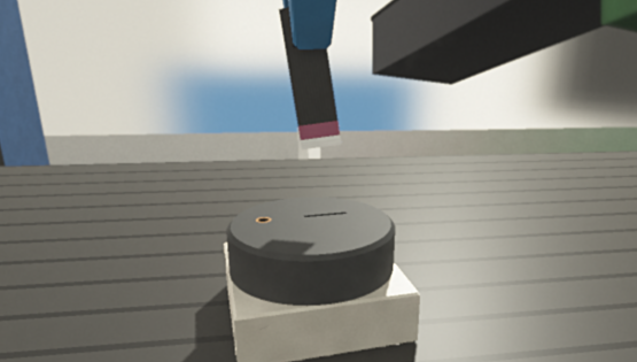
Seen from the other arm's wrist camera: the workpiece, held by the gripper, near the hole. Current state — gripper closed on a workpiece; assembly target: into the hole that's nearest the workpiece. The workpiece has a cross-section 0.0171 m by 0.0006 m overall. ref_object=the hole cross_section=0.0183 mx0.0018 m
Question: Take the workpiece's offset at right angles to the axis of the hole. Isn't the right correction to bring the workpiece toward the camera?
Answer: Yes
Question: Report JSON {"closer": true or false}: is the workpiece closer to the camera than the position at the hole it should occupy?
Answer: {"closer": false}
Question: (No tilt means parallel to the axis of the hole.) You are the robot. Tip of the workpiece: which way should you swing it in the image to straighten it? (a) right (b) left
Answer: b
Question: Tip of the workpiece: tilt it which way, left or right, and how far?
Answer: 8.3° to the left
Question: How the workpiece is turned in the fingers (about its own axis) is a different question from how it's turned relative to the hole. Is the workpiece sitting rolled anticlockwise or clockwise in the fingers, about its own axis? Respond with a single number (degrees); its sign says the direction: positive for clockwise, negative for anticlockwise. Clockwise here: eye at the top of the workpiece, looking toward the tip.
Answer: 14.2
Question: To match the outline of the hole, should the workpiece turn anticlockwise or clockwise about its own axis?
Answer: anticlockwise
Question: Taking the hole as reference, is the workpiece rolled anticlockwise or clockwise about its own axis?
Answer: clockwise
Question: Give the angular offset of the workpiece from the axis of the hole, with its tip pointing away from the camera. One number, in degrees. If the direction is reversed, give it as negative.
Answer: -6.3
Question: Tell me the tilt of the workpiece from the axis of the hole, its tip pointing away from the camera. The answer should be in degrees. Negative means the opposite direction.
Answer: -6.3
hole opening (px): (325, 214)
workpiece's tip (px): (321, 147)
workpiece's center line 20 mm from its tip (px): (314, 99)
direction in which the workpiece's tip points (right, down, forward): [0.13, 0.96, 0.25]
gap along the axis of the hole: 27.9 mm
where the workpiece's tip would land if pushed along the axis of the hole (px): (322, 208)
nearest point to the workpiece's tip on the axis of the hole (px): (324, 151)
